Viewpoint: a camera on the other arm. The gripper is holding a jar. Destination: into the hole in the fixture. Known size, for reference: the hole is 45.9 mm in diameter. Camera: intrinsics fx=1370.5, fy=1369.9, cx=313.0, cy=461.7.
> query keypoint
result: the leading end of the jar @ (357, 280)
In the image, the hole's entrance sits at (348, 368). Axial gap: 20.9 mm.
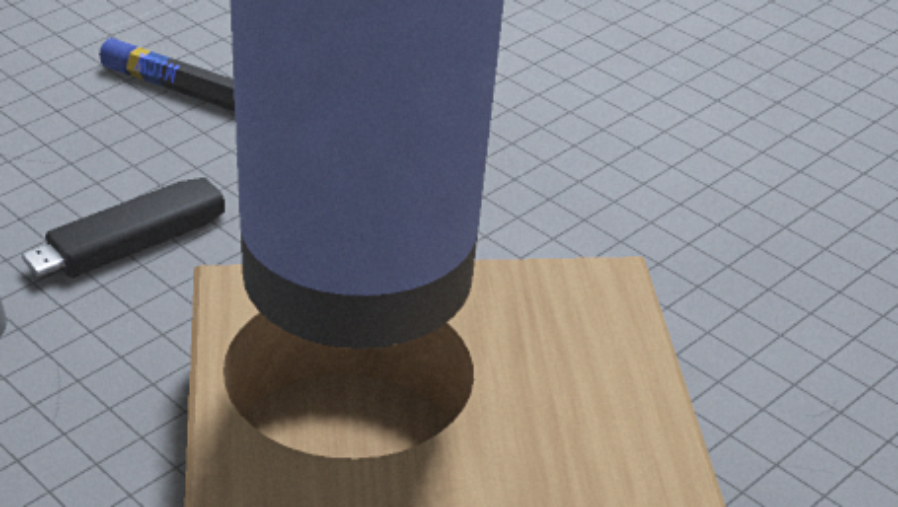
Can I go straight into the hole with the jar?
Yes. It's lined up and straight, so slide it straight in.
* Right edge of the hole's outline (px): (473, 371)
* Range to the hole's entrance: 25.1 cm
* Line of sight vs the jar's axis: 51°
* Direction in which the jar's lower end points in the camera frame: [0.00, 0.69, 0.72]
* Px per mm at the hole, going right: 5.5
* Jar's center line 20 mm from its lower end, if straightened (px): (360, 183)
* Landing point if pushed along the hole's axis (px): (354, 370)
